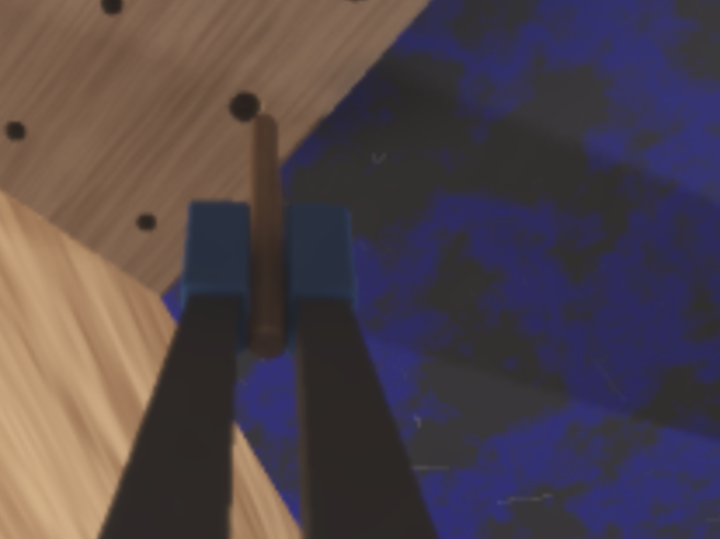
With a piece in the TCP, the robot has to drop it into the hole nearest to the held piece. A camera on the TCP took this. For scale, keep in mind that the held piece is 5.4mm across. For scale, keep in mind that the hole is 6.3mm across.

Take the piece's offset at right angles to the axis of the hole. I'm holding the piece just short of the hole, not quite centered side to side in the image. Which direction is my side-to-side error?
Rightward.

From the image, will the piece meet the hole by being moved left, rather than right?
Yes

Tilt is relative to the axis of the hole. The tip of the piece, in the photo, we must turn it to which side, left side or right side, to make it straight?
left

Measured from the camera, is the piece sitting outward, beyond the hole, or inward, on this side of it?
Outward

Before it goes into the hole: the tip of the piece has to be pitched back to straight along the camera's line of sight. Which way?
Away from the lens

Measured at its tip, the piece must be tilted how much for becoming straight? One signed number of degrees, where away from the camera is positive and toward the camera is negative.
+3°

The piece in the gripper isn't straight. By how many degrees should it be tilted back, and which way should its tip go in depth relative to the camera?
3°, tip away from the camera
